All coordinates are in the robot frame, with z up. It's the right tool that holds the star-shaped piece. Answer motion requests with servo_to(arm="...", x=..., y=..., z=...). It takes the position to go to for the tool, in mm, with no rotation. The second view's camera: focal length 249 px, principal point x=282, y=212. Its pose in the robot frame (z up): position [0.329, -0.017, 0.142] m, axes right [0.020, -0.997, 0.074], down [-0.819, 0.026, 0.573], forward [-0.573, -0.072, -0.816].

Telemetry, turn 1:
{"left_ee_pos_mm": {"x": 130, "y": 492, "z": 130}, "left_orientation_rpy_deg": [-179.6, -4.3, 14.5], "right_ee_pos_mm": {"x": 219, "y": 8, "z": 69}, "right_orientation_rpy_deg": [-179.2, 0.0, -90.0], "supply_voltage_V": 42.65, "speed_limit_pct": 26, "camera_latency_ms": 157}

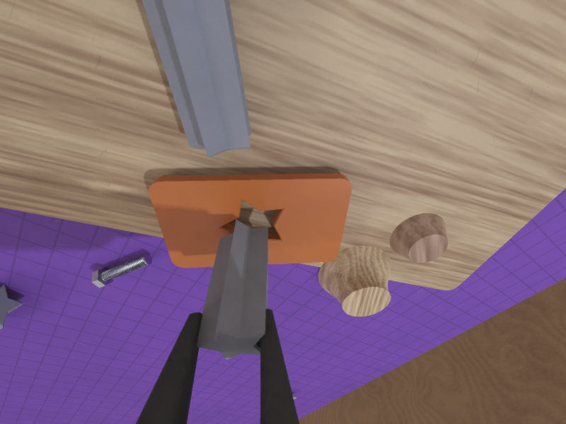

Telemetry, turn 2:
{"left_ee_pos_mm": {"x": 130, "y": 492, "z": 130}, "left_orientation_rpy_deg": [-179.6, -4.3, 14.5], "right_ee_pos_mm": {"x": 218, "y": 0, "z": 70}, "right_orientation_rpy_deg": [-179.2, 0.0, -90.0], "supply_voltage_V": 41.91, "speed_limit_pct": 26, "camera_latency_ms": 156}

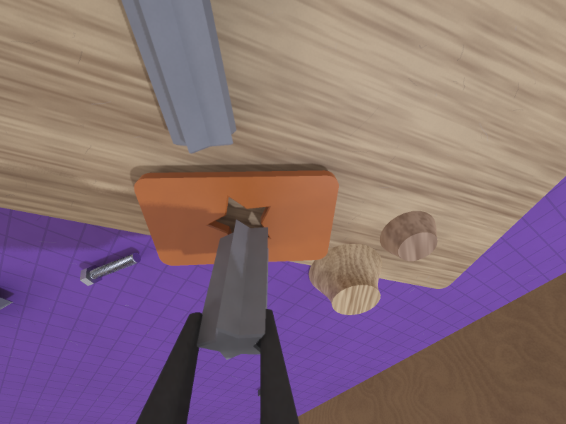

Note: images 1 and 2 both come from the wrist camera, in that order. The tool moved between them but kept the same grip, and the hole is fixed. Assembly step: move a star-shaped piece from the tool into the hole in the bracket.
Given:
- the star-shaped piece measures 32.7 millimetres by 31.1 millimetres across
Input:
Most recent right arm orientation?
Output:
[-179.2, 0.0, -90.0]
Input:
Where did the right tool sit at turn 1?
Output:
{"x": 219, "y": 8, "z": 69}
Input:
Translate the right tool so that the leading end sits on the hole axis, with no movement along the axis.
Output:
servo_to(arm="right", x=226, y=3, z=70)
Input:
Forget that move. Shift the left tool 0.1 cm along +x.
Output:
servo_to(arm="left", x=131, y=492, z=130)
